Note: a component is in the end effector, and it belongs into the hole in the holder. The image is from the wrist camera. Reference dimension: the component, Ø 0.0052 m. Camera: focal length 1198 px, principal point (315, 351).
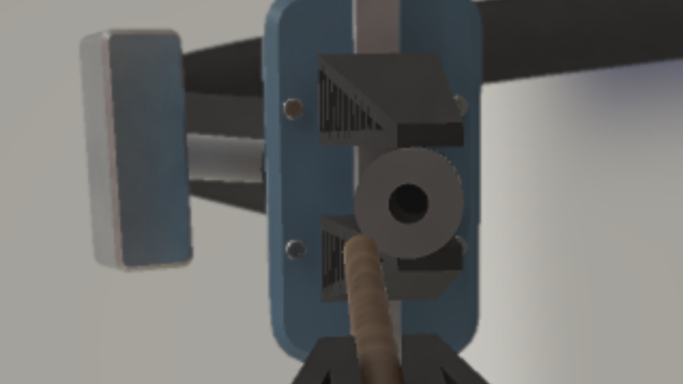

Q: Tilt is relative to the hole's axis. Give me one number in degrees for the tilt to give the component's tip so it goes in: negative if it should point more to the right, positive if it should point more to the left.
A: -7°
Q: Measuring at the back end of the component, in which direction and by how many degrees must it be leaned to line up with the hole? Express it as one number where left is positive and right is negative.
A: +7°
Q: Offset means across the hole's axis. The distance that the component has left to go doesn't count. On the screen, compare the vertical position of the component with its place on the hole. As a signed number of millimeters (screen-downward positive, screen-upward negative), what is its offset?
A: +6.1 mm
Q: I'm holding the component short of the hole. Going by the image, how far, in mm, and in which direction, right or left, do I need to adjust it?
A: 6.3 mm, right
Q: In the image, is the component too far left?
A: Yes
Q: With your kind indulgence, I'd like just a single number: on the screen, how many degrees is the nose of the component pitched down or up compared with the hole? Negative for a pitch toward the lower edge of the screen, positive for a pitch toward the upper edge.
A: +13°
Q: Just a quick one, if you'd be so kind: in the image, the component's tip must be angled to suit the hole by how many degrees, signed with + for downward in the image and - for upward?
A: +13°
